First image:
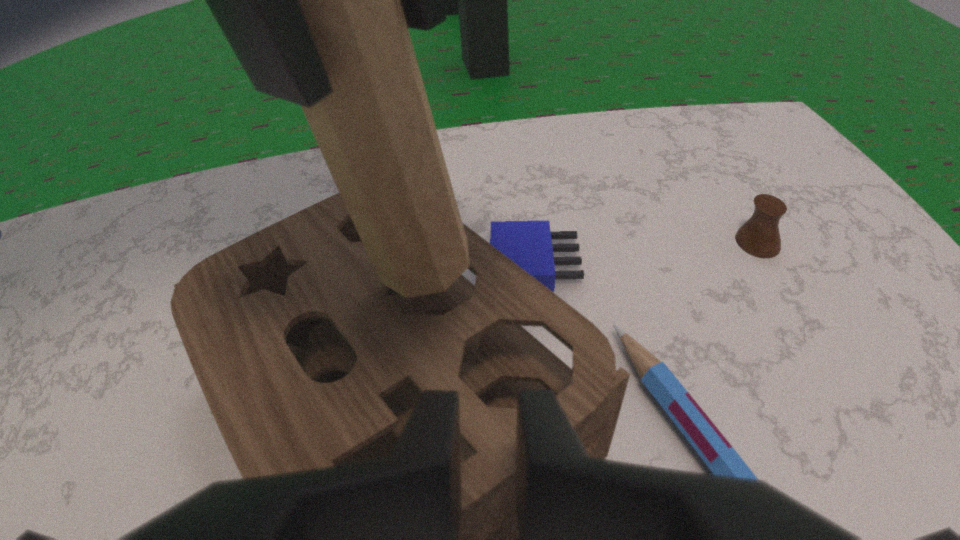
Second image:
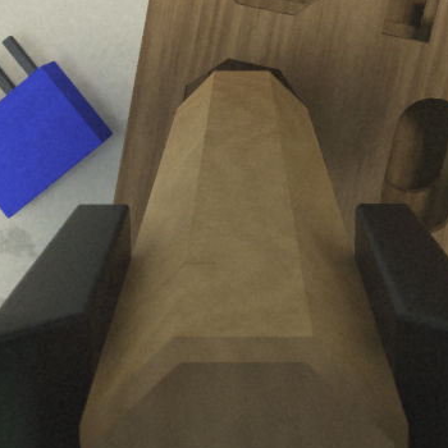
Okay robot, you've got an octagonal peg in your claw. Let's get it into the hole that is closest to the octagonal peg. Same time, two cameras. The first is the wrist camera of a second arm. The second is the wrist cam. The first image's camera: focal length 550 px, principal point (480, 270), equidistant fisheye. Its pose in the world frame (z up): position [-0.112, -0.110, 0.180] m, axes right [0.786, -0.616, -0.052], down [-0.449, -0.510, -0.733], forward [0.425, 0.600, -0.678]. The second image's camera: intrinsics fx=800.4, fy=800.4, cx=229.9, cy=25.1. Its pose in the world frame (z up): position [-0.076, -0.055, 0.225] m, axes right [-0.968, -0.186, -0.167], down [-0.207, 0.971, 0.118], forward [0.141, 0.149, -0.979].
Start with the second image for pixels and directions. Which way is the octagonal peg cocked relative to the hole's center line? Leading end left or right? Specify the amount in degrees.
Left, 9°
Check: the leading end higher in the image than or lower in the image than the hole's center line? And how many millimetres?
Higher, 0.6 mm
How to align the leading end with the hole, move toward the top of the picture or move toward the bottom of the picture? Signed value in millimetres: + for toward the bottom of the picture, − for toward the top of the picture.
0.6
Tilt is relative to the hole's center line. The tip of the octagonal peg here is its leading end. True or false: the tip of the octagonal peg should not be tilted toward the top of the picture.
True
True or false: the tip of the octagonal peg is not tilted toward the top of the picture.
False
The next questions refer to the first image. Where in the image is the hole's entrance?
(431, 282)
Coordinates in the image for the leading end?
(425, 263)
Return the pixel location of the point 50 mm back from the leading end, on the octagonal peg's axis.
(365, 99)
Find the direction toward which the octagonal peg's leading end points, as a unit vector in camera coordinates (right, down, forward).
[0.18, 0.66, 0.73]
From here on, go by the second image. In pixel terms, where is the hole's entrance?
(241, 124)
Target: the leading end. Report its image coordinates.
(242, 132)
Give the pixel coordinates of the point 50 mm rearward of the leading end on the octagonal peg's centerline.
(242, 253)
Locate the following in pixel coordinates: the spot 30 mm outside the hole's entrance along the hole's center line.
(212, 171)
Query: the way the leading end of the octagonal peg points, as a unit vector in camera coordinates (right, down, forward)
[0.01, -0.15, 0.99]
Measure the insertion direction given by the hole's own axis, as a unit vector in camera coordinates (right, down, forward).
[0.17, -0.12, 0.98]
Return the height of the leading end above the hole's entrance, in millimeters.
7.9 mm
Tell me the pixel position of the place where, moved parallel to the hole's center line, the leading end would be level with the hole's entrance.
(248, 122)
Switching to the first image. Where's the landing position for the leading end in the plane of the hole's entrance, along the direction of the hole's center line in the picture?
(429, 285)
